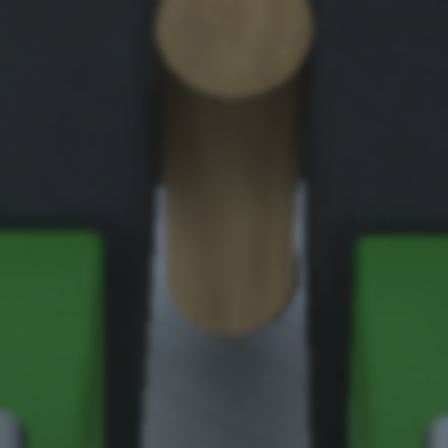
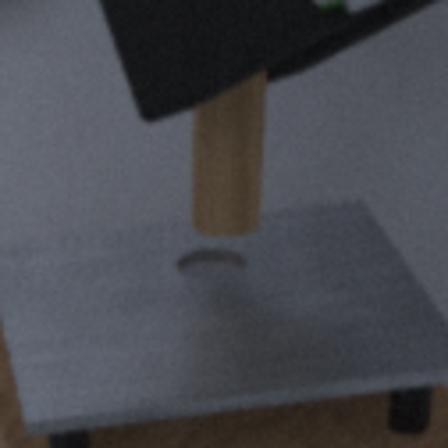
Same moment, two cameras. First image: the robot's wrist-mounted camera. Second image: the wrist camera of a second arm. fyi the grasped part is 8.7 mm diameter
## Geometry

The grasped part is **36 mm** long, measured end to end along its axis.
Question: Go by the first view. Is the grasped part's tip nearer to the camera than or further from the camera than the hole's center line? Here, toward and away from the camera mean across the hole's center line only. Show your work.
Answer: The first view: tip at (229, 272), hole at (236, 270)
The second view: tip at (225, 223), hole at (211, 264)
Let g be the gap along the axis, d the offset away from the first view's camera, and s the offset to the right in the first view
s ≈ -0.5 mm
In the first view it looks -0.1 mm out along the axis: 0.36 g + 0.93 d = -0.1
In the second view it looks 5.1 mm out along the axis: 0.89 g + 0.31 d + 0.33 s = 5.1
Solving: g = 6.9 mm, d = -2.8 mm
=> nearer
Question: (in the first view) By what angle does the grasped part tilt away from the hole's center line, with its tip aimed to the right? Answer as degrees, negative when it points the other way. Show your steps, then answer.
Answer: Tip at (229, 272)
30 mm back along its center line: (233, 75)
If it were straight, that would be at (214, 81)
The difference has a component of 19.5 px to the right
At about 17.13 px/mm, that's 19.5 / 17.13 = 1.1 mm
Its tail end leans asin(1.1 / 30) = 2° that way, so its tip points to the left
=> -2
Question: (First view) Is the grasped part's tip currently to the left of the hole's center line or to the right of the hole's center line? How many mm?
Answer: 0.5 mm left
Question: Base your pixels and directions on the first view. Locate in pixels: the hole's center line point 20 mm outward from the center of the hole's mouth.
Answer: (228, 155)
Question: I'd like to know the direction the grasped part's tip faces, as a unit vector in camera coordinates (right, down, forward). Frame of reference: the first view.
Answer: [-0.04, 0.60, 0.80]
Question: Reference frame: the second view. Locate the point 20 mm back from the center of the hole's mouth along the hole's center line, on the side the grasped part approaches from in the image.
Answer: (213, 117)
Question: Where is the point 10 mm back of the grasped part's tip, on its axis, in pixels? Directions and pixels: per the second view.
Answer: (227, 147)
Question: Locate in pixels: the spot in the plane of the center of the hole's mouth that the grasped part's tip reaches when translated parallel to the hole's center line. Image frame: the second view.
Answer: (224, 271)
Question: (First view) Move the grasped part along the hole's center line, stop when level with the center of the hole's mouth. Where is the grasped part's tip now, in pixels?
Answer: (232, 308)
